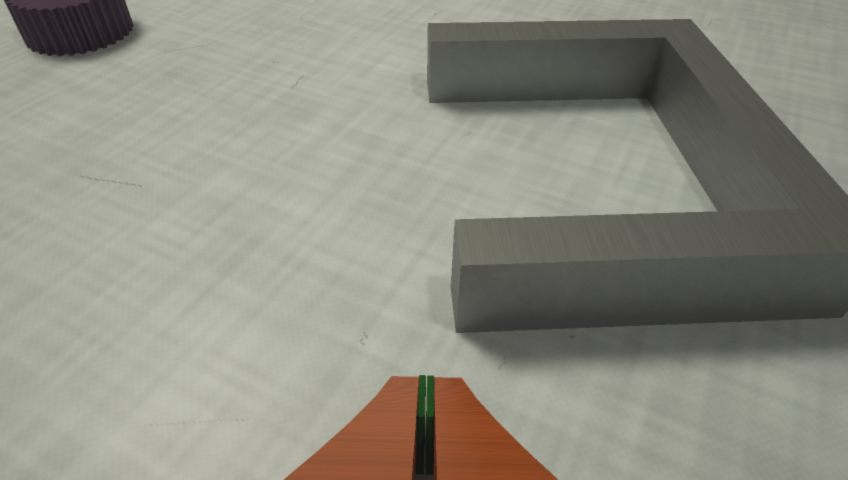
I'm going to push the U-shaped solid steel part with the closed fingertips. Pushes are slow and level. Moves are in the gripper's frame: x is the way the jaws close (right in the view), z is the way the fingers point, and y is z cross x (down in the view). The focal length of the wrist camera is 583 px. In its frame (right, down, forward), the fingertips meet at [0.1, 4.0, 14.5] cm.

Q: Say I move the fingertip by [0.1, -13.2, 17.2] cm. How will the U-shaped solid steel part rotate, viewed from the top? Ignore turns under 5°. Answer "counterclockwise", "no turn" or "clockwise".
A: clockwise

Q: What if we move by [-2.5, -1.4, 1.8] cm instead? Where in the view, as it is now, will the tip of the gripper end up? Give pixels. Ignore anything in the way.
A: [338, 323]
